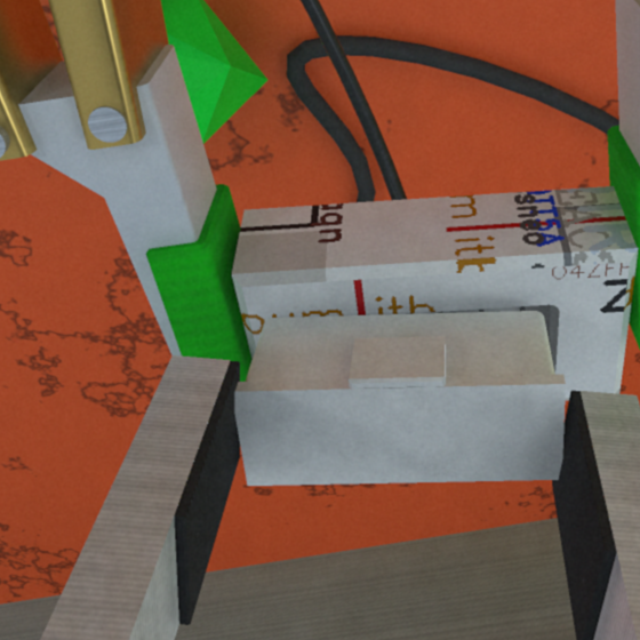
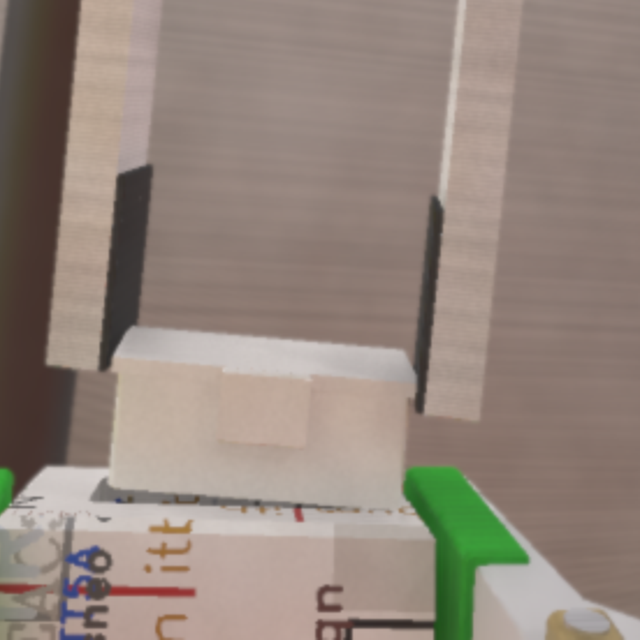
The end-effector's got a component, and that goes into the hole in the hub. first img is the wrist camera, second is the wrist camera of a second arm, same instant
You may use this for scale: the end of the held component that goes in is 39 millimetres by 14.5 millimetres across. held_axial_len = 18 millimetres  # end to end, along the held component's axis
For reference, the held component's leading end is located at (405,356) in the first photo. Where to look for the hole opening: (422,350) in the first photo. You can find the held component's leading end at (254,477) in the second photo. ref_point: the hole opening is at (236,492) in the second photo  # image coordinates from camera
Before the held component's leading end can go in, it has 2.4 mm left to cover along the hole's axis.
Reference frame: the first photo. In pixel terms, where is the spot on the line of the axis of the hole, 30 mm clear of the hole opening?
(432,530)
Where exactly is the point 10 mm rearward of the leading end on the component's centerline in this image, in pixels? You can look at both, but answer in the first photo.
(402,399)
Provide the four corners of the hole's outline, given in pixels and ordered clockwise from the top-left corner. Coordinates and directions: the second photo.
(102,476), (368,484), (383,510), (86,502)
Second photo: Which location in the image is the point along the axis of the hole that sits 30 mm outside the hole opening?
(247,275)
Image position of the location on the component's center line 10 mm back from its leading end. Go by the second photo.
(261,406)
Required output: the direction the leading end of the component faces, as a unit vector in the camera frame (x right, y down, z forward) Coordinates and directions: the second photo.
[-0.10, 0.99, 0.01]
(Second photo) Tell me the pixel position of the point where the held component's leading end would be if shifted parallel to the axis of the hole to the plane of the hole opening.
(253,495)
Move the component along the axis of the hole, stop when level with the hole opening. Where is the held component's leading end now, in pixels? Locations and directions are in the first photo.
(405,344)
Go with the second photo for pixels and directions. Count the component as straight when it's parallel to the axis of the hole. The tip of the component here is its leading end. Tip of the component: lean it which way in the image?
Right
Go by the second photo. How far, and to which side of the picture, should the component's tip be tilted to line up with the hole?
3° to the right
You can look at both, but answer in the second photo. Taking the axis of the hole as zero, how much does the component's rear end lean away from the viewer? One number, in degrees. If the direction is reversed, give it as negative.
-11
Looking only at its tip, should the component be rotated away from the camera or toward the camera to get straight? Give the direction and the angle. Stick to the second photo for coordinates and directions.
Toward the camera, 11°
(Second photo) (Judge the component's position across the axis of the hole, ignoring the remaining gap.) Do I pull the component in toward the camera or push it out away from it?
Push it out away from the camera, 1.4 mm.
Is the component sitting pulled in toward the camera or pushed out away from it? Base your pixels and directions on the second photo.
Pulled in toward the camera, 1.4 mm.
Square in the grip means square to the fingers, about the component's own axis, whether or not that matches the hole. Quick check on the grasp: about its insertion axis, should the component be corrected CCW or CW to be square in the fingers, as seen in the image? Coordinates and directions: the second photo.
CW
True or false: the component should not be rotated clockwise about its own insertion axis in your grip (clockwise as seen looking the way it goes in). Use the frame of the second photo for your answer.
False
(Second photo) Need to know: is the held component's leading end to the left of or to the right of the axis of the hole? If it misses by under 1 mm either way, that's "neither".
right
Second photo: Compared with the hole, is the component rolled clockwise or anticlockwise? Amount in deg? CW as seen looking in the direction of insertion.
clockwise, 1 deg
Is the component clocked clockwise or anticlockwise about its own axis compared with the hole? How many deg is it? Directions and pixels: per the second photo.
clockwise, 1 deg
